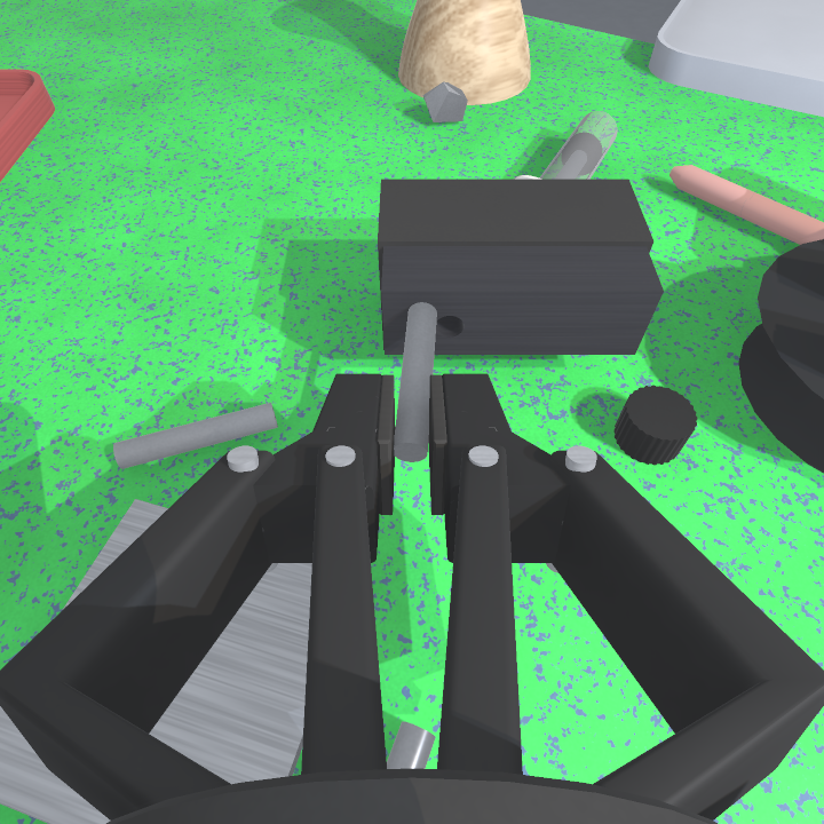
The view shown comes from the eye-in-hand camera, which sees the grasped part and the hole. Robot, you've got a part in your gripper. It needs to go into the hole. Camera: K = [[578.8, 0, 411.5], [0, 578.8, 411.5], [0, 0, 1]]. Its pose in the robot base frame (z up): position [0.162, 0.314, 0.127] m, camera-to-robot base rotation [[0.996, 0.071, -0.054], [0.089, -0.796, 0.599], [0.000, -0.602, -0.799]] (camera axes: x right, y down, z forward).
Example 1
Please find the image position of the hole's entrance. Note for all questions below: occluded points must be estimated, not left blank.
(449, 326)
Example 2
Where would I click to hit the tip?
(422, 313)
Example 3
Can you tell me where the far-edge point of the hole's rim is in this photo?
(449, 337)
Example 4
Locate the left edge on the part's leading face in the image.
(408, 313)
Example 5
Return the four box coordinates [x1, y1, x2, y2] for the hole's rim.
[434, 315, 464, 337]
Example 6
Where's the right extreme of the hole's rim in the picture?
(464, 326)
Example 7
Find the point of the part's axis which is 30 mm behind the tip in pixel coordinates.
(413, 413)
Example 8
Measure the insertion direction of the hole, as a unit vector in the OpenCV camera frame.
[0.00, -0.80, 0.60]
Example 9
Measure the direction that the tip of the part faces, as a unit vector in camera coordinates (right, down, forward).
[0.07, -0.80, 0.60]
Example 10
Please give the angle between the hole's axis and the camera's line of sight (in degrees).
45°
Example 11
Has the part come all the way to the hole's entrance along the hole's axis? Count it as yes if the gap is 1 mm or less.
Yes
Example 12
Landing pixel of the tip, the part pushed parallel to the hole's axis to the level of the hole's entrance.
(422, 312)
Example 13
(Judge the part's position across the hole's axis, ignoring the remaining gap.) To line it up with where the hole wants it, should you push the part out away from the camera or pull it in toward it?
Push out
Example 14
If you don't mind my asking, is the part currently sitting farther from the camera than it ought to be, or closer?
closer
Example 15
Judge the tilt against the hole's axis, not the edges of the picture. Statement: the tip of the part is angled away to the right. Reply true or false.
true
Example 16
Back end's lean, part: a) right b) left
b
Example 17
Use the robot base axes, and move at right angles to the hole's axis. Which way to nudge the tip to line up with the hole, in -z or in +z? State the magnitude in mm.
-z, 4.9 mm
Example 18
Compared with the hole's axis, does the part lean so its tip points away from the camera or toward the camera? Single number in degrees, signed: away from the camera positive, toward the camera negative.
0
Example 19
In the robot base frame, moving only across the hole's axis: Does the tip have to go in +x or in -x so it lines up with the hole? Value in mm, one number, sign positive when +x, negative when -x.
+6.6
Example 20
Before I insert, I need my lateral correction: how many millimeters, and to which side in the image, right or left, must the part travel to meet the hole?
6.3 mm, right
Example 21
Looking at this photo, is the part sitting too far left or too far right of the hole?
It's sitting too far left.
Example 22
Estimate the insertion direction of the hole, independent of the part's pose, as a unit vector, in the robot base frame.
[-0.09, 1.00, 0.00]
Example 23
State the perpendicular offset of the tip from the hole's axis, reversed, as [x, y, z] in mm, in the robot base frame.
[6.6, 0.6, -4.9]
